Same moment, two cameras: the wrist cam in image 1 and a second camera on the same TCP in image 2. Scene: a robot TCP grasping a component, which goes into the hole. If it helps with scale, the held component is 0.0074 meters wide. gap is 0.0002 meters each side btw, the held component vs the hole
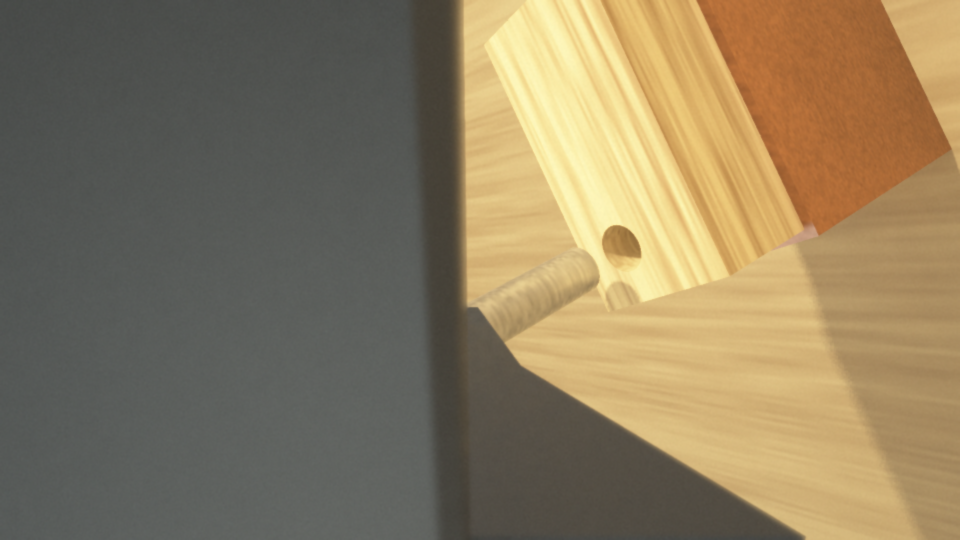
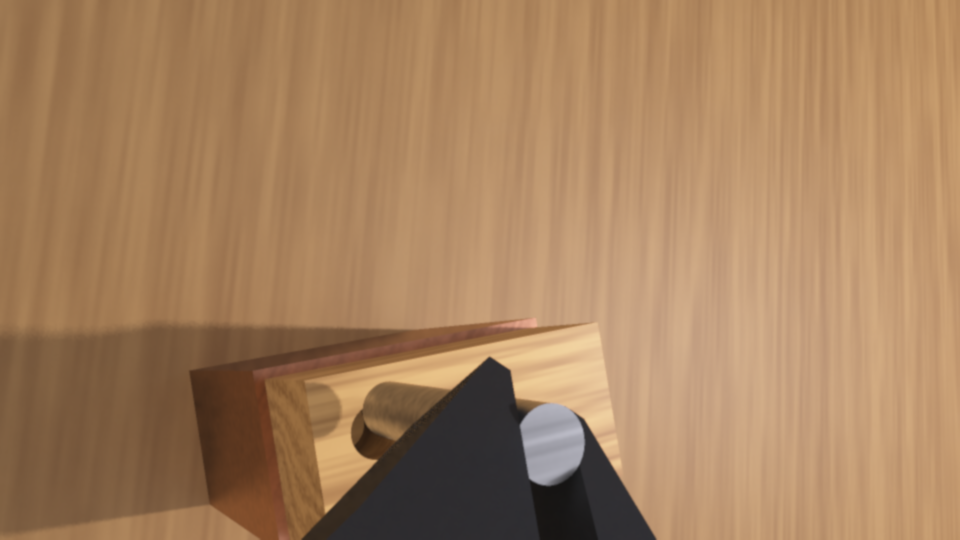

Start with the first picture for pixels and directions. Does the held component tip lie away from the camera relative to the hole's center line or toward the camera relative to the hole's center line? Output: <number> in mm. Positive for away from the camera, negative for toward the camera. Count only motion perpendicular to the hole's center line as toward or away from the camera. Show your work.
The first picture: leading end at [581, 269], hole at [621, 248]
The second picture: leading end at [388, 409], hole at [377, 431]
Let g be the gap along the axis, d the offset away from the first picture's camera, and s the offset downward in the first picture
s ≈ 0.1 mm
In the first picture it looks 6.9 mm out along the axis: 0.71 g + 0.71 d = 6.9
In the second picture it looks -3.1 mm across the axis (down is positive): -0.91 d + 0.42 s = -3.1
Solving: g = 6.3 mm, d = 3.5 mm
Answer: 3.5

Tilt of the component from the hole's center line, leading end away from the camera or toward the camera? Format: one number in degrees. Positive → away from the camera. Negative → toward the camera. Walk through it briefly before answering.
Leading end at [581, 269]
10 mm back along its center line: [537, 293]
If it were straight, that would be at [535, 292]
The difference has a component of 1.2 px toward the camera
At about 4.09 px/mm, that's 1.2 / 4.09 = 0.3 mm
Its back end leans asin(0.3 / 10) = 2° that way, so its leading end points away from the camera
Answer: 2

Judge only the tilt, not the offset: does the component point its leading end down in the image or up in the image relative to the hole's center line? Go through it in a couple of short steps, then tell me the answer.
Leading end at [581, 269]
10 mm back along its center line: [537, 293]
If it were straight, that would be at [535, 292]
The difference has a component of 2.3 px down in the image
At about 6.78 px/mm, that's 2.3 / 6.78 = 0.3 mm
Its back end leans asin(0.3 / 10) = 2° that way, so its leading end points up in the image
Answer: Up

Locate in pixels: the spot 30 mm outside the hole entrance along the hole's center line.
[475, 321]

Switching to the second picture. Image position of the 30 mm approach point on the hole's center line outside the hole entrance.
[480, 449]

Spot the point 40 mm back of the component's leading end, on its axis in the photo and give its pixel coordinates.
[548, 443]

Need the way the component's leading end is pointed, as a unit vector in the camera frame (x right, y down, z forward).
[-0.46, 0.07, 0.89]

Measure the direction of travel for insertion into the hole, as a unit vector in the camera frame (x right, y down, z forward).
[-0.48, 0.10, 0.87]

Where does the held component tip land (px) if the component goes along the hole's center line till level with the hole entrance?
[371, 407]

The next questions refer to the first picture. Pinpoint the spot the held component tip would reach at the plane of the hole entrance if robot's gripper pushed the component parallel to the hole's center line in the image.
[607, 256]

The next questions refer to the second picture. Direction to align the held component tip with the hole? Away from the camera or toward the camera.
Away

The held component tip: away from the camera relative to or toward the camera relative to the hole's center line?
Toward
